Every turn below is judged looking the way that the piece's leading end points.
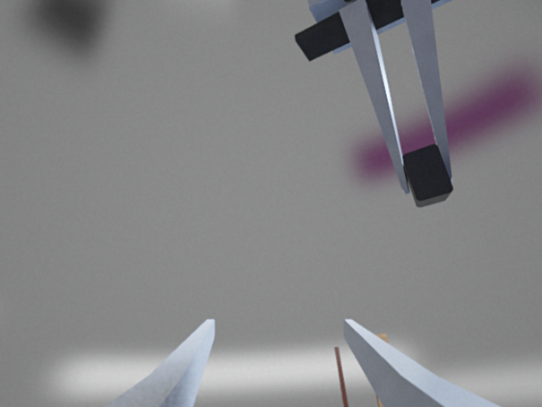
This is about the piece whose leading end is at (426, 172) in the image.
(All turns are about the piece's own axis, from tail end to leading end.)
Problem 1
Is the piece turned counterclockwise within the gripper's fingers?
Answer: no
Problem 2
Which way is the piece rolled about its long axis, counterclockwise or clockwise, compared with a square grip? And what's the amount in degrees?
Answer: clockwise, 5 degrees
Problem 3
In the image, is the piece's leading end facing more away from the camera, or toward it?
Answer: toward
